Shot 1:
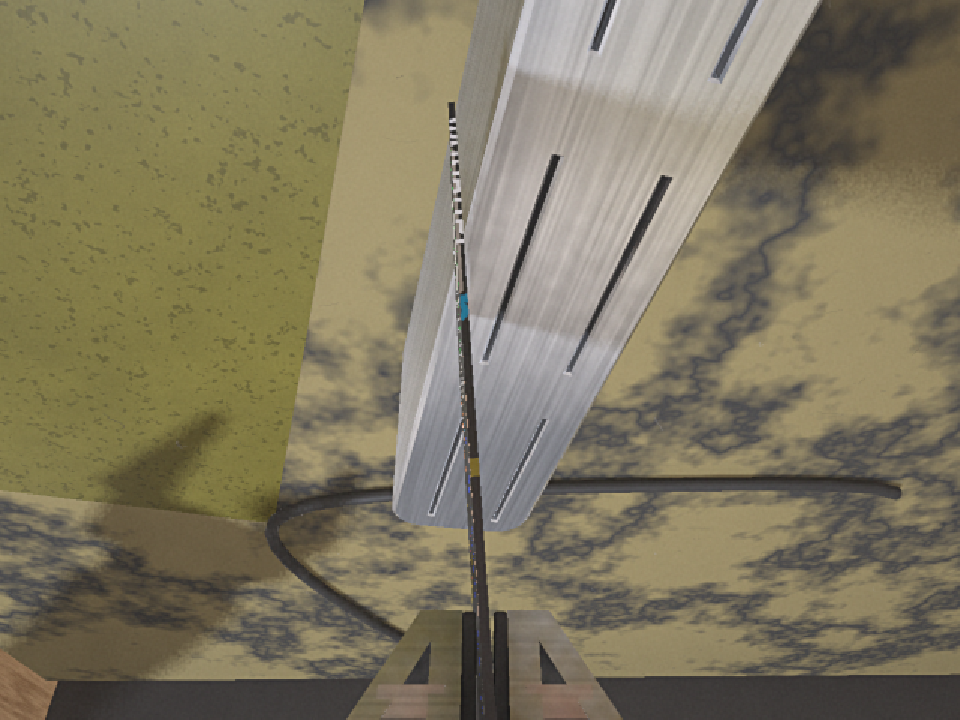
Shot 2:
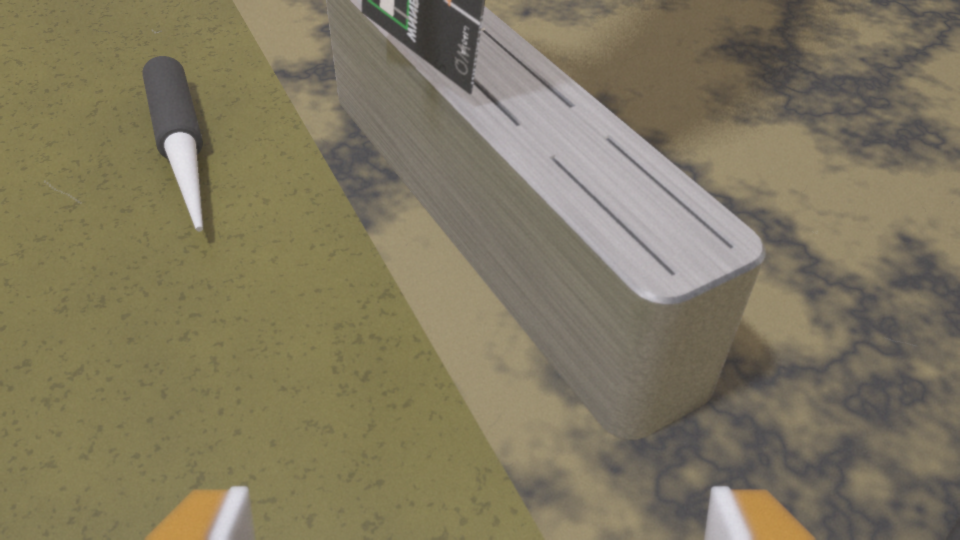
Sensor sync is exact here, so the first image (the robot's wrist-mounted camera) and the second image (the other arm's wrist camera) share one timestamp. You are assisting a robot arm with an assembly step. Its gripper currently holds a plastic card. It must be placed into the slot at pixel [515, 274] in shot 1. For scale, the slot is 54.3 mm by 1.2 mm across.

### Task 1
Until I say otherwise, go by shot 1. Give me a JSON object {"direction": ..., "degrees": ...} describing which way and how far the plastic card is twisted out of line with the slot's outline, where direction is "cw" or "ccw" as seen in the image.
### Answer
{"direction": "ccw", "degrees": 13}
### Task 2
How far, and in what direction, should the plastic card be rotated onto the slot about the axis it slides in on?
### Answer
13 degrees clockwise
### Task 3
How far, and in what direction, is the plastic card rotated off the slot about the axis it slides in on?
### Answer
13 degrees counterclockwise
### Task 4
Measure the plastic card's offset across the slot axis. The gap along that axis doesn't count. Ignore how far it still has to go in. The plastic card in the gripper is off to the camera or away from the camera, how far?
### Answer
To the camera, 16.6 mm.
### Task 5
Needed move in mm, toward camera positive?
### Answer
-16.6 mm
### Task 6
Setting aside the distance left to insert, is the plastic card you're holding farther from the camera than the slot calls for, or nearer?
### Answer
Nearer
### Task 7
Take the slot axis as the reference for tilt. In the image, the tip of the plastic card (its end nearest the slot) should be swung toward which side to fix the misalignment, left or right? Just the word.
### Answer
right
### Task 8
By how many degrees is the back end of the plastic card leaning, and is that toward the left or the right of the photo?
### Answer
3°, toward the right.
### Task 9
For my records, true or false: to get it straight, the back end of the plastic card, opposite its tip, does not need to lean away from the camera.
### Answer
True
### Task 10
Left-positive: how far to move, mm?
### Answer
-10.8 mm
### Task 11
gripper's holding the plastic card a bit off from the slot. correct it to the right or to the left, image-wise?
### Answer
to the right
